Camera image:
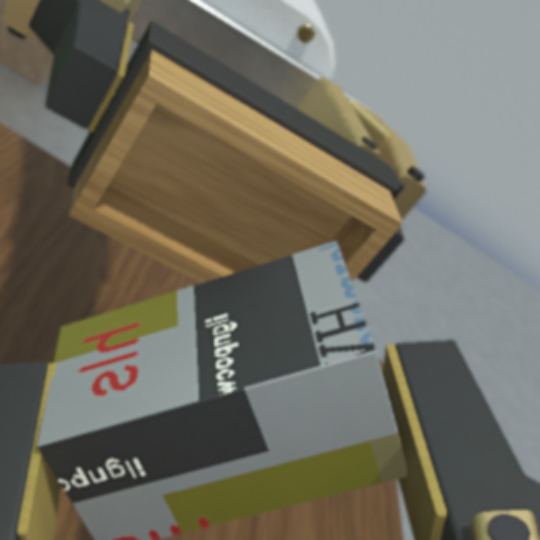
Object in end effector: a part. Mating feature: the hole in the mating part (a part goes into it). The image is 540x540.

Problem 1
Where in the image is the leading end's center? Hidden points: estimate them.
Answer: (216, 340)
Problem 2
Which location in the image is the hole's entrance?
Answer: (235, 219)
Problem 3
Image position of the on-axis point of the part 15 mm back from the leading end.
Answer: (220, 396)
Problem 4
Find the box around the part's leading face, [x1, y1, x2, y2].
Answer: [61, 240, 367, 425]
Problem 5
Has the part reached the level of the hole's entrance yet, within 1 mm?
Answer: no
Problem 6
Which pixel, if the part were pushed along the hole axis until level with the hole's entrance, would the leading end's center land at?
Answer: (213, 259)
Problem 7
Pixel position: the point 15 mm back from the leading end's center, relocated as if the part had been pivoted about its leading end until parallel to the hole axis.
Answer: (218, 400)
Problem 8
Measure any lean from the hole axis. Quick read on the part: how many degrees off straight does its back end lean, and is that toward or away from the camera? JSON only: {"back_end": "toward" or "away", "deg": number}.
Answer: {"back_end": "toward", "deg": 3}
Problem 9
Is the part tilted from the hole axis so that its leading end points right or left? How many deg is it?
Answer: left, 1°
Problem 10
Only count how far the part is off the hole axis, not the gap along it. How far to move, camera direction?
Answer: 8.2 mm toward the camera.
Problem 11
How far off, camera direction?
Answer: 8.2 mm too far from the camera.
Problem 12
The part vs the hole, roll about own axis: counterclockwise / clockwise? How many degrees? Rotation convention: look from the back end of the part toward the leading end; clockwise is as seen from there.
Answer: counterclockwise, 50°
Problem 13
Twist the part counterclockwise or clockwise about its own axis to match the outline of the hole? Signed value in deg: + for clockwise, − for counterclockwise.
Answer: +50
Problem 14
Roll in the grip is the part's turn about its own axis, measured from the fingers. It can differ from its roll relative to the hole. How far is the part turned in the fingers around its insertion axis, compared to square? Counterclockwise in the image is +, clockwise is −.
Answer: 15°
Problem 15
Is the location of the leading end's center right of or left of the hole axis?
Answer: left
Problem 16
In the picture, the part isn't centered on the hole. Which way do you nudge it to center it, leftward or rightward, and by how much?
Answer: Rightward, 4.7 mm
